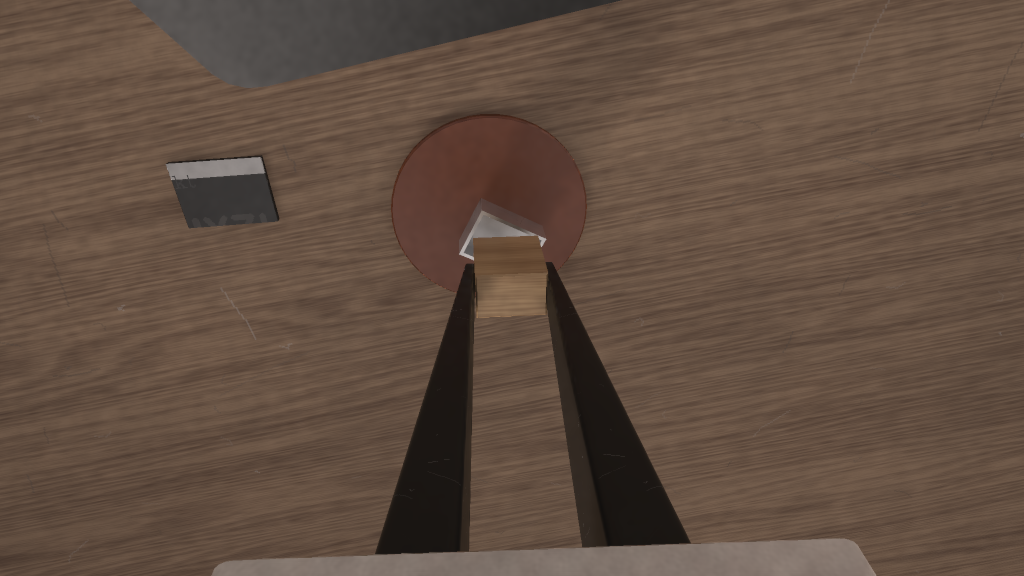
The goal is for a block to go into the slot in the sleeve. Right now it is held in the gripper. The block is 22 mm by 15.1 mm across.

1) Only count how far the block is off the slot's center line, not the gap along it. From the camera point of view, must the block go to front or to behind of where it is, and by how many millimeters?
To behind, 0.8 mm

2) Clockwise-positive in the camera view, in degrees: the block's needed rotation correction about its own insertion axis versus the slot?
27°

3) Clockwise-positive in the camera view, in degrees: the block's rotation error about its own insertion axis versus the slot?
-27°
